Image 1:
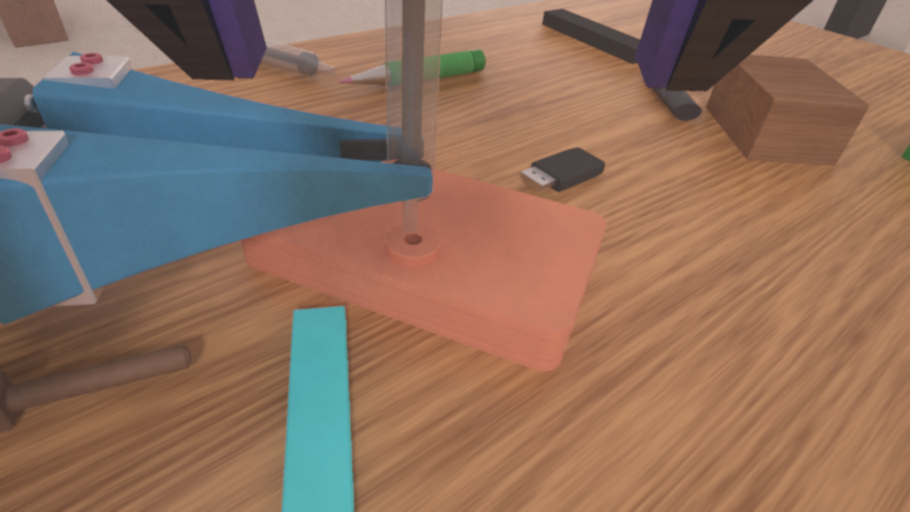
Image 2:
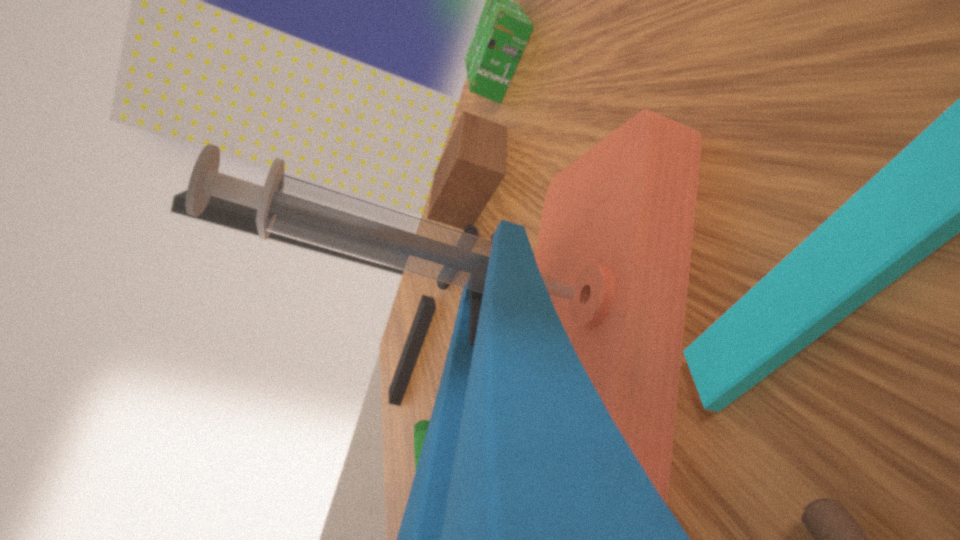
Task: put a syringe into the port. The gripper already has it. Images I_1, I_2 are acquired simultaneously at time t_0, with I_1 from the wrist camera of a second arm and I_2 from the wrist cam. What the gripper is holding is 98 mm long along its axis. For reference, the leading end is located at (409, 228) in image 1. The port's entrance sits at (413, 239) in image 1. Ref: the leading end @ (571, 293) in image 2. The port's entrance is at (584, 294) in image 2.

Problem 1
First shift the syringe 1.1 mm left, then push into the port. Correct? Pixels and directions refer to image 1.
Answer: Not yet. That move goes the wrong way. Move the syringe 1.1 mm right. Then push it straight in.
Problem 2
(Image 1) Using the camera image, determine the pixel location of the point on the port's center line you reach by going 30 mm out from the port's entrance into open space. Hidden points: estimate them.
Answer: (414, 158)
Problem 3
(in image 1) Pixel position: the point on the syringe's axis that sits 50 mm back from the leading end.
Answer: (412, 78)
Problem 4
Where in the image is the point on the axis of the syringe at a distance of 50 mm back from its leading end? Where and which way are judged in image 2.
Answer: (401, 241)
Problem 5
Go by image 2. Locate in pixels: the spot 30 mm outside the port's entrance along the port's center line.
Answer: (488, 266)
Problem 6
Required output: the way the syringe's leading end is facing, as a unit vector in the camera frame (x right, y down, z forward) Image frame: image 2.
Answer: [0.92, 0.28, 0.29]
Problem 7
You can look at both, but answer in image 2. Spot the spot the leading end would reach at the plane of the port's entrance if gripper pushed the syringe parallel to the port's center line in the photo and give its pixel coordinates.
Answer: (585, 297)
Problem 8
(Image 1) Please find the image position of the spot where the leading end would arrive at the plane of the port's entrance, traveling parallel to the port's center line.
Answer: (409, 239)
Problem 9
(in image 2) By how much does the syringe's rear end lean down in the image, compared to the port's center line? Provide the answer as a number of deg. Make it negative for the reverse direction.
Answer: -1
